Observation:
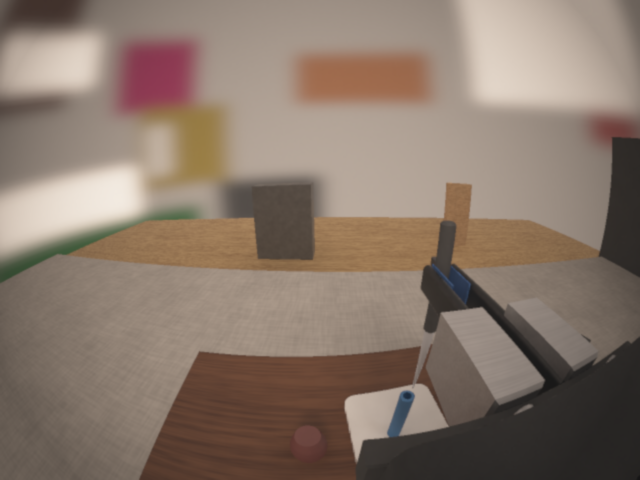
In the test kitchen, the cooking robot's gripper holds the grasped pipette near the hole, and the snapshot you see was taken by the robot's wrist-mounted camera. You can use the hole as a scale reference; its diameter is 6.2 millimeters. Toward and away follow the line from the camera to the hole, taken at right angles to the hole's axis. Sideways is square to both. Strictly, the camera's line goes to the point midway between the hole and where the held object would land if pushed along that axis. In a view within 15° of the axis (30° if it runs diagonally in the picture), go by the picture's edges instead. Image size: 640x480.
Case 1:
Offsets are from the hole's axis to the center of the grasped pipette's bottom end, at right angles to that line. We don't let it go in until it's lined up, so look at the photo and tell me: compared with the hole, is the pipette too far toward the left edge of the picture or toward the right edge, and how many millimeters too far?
Toward the right edge, 1.7 mm
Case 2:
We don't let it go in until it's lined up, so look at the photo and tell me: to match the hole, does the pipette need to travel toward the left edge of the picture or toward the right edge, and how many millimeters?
Toward the left edge, 1.7 mm
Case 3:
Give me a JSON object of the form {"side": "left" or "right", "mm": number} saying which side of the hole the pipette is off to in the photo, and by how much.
{"side": "right", "mm": 1.7}
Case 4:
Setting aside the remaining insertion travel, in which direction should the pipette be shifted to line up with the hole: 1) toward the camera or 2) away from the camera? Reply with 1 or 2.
2
